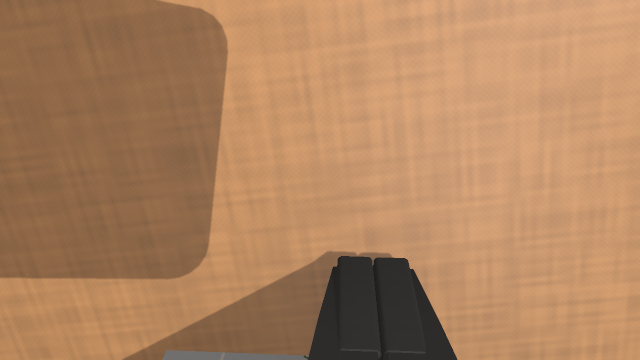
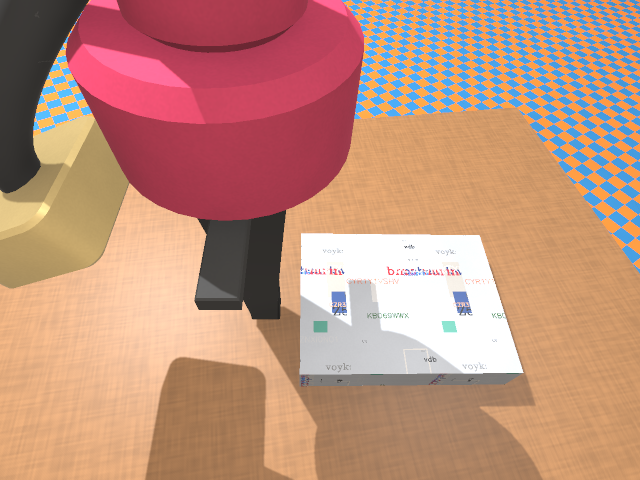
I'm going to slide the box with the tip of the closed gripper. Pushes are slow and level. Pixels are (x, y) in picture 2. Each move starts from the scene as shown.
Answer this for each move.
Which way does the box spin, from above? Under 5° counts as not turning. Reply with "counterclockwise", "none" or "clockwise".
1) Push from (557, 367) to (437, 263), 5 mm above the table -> counterclockwise
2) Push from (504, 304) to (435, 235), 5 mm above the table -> counterclockwise
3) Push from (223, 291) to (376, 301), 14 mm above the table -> none
